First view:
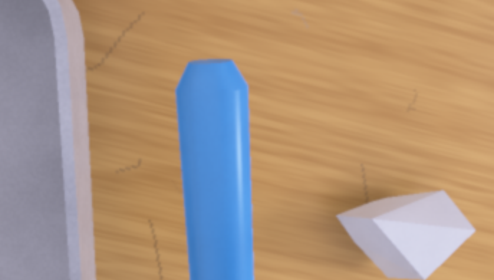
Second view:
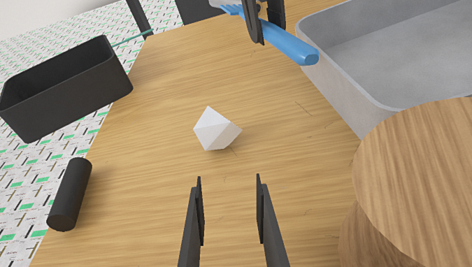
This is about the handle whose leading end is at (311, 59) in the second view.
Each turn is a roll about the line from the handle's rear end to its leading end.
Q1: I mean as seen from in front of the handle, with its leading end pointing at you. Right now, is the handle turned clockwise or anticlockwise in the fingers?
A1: Clockwise
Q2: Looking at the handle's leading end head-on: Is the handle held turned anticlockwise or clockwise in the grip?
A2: Clockwise
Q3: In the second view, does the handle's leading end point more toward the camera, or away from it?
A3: Toward
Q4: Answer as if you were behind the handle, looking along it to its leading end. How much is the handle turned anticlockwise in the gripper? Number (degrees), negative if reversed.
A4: +14
